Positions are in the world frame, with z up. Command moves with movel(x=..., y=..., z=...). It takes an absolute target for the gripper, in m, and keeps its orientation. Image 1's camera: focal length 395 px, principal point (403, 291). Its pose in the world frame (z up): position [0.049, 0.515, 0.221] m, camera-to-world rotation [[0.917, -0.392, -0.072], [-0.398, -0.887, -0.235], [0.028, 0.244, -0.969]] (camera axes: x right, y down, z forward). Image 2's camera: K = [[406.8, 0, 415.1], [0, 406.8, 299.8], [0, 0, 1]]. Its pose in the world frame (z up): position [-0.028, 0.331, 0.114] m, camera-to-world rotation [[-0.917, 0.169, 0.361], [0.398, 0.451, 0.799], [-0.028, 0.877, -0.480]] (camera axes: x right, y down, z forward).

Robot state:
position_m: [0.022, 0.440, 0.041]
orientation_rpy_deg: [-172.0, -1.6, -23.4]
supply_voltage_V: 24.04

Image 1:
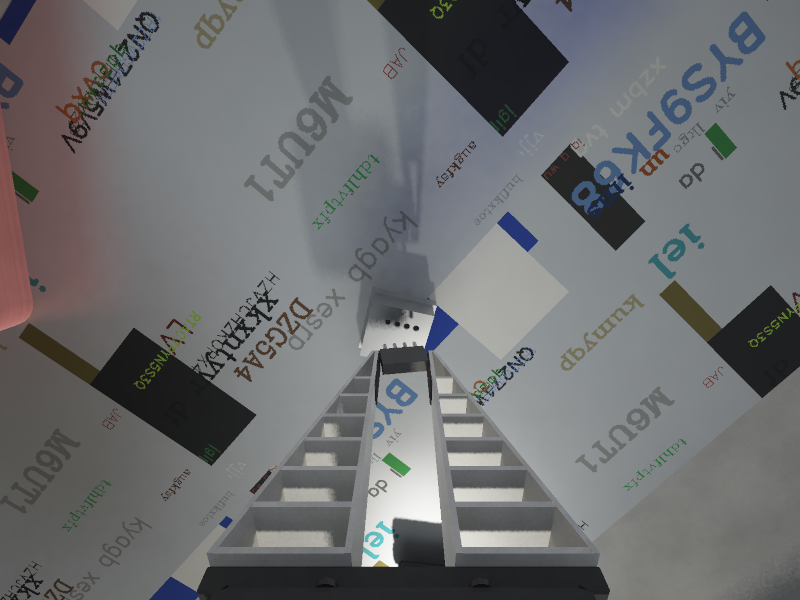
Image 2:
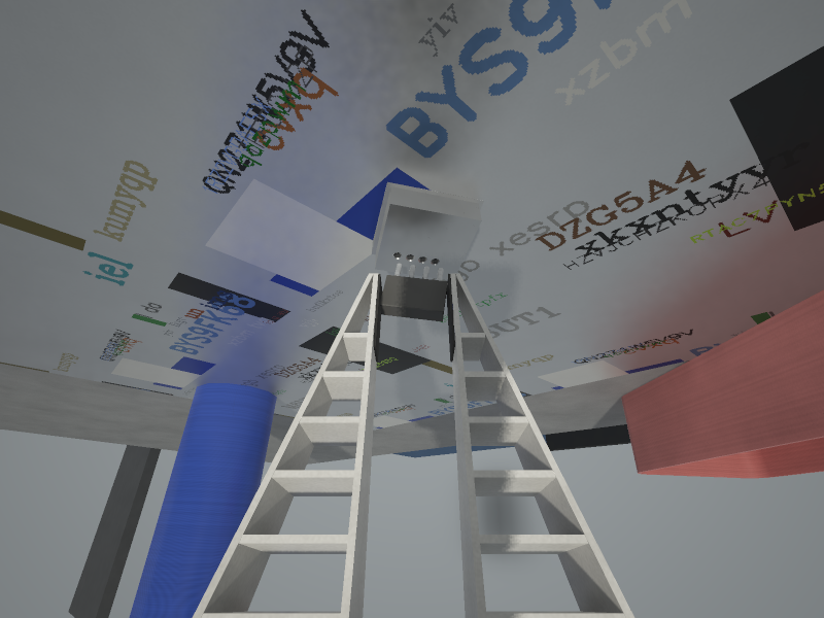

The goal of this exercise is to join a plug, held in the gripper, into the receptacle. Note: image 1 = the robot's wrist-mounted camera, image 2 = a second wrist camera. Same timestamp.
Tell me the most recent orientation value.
[-172.0, -1.6, -23.4]
